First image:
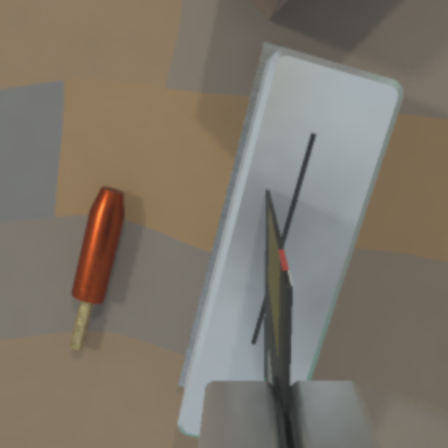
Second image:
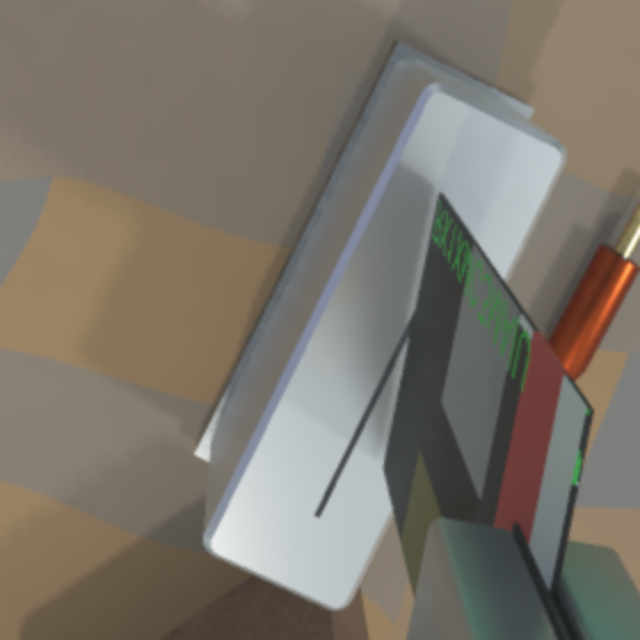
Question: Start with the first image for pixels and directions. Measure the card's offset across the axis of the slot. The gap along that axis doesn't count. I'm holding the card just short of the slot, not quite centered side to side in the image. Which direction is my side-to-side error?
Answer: Leftward.
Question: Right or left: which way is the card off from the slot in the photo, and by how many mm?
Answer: Left, 4 mm
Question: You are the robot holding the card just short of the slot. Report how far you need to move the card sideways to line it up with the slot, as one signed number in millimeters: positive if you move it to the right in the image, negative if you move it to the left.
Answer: +4 mm
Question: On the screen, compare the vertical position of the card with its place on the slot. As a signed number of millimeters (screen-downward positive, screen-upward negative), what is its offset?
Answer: +13 mm
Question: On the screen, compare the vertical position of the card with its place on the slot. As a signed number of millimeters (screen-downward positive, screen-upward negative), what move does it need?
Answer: -13 mm
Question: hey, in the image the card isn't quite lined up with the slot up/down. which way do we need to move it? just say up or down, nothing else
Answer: up
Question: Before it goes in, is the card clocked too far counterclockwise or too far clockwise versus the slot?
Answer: counterclockwise
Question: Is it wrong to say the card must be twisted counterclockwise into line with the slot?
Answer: Yes
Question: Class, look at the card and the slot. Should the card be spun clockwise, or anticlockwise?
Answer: clockwise
